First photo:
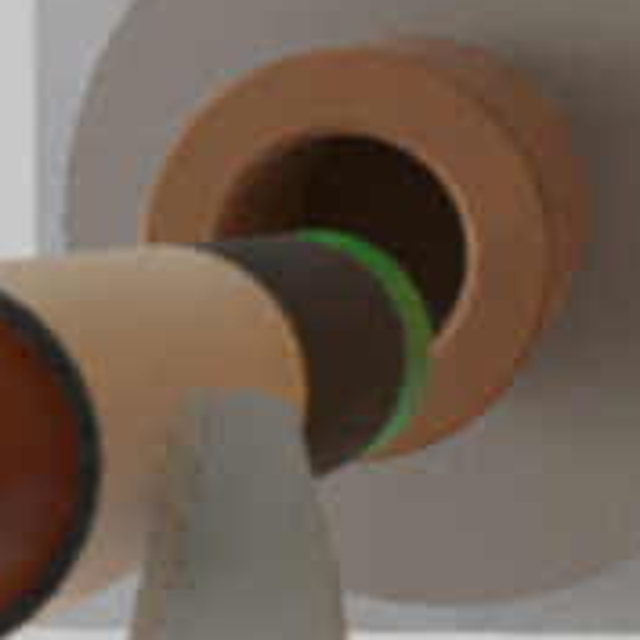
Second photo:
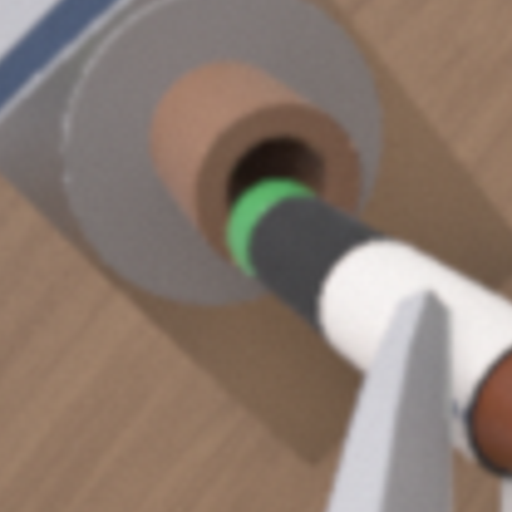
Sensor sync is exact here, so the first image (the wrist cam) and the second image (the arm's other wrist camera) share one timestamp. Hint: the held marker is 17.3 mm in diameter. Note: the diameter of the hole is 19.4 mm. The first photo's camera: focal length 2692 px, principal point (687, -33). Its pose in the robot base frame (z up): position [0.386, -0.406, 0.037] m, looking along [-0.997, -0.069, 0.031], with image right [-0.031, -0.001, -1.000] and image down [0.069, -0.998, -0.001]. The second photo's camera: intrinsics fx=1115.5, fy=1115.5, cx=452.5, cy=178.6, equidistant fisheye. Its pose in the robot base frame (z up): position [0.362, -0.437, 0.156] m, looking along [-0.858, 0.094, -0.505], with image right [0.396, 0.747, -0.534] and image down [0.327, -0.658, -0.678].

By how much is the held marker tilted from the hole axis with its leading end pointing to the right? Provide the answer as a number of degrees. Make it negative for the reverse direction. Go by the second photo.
-2.2

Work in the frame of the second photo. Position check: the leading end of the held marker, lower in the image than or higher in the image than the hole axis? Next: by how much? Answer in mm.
lower, 3.2 mm

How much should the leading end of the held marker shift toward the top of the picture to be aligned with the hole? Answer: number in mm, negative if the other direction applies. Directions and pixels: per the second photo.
3.2

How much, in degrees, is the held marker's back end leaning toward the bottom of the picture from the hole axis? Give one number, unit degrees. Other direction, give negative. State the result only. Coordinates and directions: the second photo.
-5.1

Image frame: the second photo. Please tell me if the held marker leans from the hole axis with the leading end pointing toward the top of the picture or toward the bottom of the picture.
down
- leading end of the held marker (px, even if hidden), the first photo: (318, 348)
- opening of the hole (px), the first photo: (344, 256)
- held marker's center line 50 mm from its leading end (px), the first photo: (126, 403)
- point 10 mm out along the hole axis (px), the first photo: (323, 271)
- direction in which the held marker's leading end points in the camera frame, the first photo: [0.08, 0.08, 0.99]
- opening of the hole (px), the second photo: (279, 189)
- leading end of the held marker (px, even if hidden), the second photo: (274, 230)
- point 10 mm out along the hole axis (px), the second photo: (297, 206)
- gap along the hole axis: 11.1 mm
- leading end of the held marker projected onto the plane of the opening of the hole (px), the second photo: (256, 210)
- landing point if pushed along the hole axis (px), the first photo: (342, 328)
